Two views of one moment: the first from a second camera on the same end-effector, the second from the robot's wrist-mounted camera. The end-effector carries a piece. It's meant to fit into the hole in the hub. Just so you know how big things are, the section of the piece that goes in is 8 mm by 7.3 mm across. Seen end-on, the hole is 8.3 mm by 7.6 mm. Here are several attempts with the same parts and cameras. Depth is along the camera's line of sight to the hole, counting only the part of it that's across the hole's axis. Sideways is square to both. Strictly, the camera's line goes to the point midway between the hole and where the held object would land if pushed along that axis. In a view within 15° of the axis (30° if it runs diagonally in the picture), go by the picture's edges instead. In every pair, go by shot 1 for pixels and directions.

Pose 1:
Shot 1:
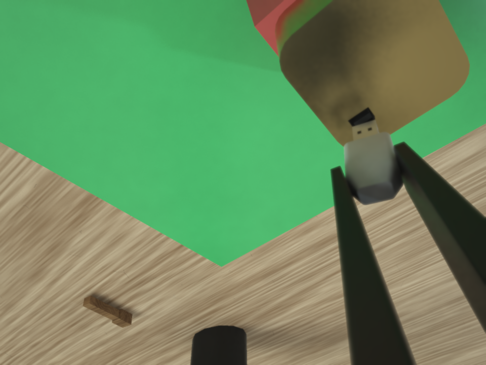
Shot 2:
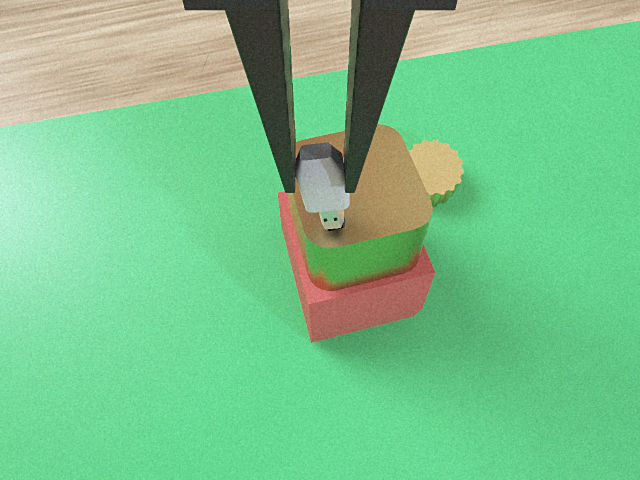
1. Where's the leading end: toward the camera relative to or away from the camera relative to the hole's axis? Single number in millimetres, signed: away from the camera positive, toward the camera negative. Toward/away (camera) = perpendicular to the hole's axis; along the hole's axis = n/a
2

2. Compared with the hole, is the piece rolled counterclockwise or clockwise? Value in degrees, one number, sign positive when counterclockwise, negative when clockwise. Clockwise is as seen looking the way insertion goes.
-15
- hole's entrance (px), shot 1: (363, 121)

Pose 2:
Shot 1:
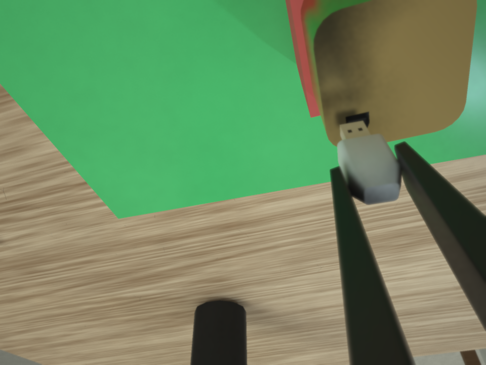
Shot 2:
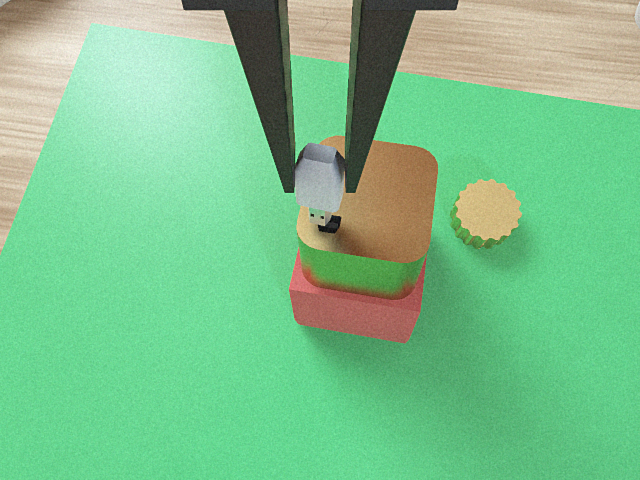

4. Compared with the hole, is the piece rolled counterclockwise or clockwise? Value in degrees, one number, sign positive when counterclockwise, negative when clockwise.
-4
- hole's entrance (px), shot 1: (357, 123)

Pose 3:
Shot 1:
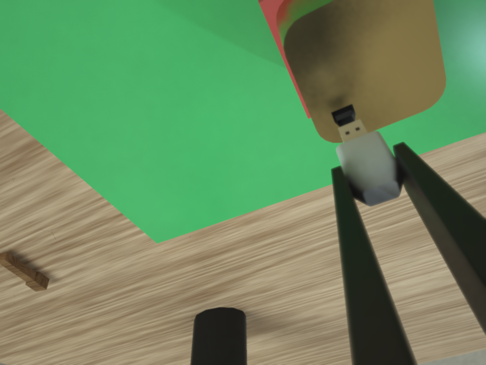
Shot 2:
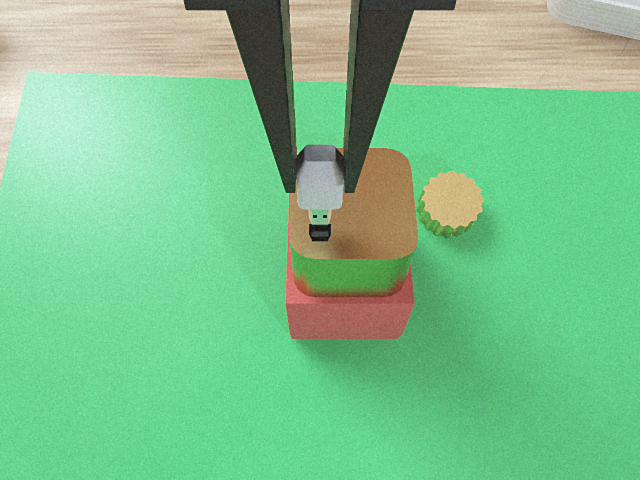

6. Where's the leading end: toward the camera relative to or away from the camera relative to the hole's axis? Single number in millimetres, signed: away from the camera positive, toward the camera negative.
0

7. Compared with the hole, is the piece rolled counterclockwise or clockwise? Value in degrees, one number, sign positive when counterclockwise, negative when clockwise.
0
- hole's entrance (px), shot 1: (344, 116)
